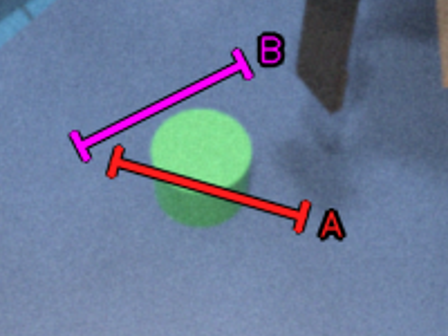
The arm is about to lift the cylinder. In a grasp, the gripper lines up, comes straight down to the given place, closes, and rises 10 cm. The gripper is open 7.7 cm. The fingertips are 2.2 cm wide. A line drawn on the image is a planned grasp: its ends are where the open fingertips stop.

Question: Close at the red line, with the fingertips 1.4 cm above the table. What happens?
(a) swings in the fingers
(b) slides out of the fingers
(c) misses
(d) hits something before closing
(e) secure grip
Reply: e
